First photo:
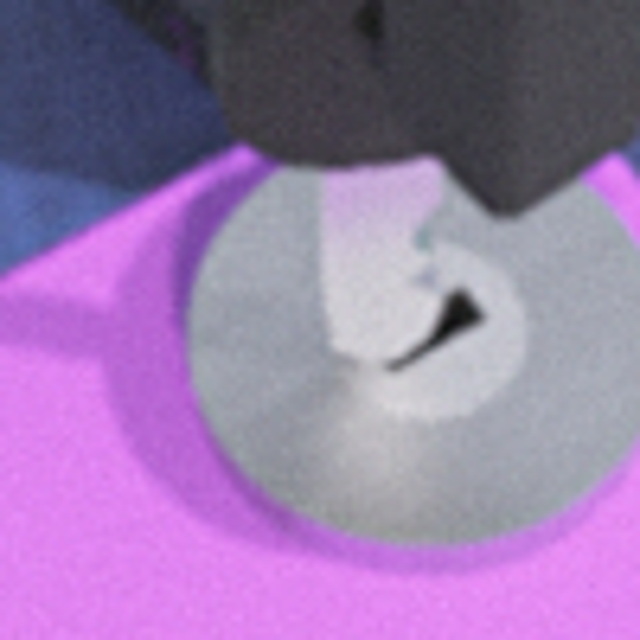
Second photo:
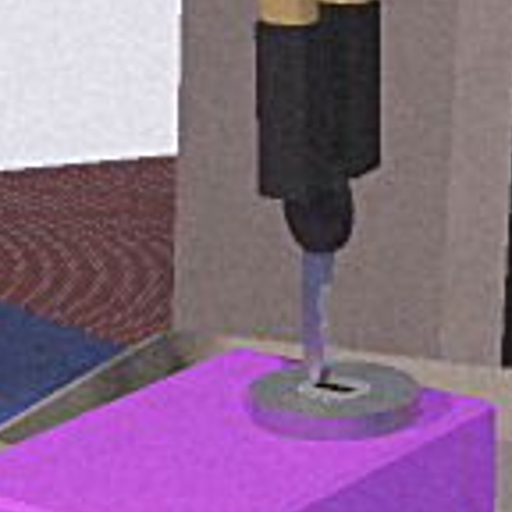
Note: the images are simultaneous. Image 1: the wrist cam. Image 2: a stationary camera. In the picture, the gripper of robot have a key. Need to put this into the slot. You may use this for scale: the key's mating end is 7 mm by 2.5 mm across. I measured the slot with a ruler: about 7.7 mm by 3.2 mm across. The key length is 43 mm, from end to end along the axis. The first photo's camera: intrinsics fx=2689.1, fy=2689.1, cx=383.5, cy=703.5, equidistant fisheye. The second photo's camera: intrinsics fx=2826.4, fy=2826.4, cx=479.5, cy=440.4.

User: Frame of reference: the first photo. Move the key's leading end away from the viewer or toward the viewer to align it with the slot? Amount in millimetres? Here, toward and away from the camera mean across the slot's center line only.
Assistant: away, 1.7 mm
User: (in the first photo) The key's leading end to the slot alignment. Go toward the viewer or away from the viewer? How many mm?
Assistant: away, 1.7 mm
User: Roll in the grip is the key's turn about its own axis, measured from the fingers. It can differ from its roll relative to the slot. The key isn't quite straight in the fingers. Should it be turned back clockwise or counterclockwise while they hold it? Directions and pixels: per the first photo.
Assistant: It should be turned back counterclockwise, 27 degrees.
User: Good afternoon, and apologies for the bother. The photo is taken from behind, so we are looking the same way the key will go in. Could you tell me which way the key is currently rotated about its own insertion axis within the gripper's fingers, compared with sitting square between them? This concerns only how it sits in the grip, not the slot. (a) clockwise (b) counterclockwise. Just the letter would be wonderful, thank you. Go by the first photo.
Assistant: a
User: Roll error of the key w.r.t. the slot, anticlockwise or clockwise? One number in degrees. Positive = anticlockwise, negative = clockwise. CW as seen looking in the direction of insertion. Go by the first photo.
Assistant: -22
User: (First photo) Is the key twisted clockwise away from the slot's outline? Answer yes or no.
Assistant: Yes
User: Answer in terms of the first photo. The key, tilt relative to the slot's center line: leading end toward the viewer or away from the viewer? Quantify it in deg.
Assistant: 0 degrees
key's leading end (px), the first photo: (383, 344)
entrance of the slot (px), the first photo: (427, 329)
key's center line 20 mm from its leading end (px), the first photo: (383, 181)
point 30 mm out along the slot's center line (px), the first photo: (434, 72)
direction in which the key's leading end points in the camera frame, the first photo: [0.00, 0.35, 0.94]
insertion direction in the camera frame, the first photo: [0.00, 0.35, 0.94]
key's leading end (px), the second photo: (319, 378)
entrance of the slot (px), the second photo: (334, 387)
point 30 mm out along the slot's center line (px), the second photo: (332, 229)
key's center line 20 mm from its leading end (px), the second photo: (318, 274)
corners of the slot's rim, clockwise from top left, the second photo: (312, 386), (322, 381), (356, 389), (346, 394)
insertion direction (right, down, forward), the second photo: [-0.01, 0.94, 0.35]
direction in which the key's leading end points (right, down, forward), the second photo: [-0.01, 0.94, 0.35]
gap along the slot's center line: 1.0 mm
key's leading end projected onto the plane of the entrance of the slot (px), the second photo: (320, 384)
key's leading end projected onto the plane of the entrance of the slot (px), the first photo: (383, 351)
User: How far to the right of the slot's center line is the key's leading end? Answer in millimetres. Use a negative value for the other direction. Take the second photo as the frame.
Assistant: -2.6
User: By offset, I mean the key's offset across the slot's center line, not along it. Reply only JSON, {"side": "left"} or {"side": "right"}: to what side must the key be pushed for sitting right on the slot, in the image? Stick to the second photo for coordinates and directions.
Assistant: {"side": "right"}
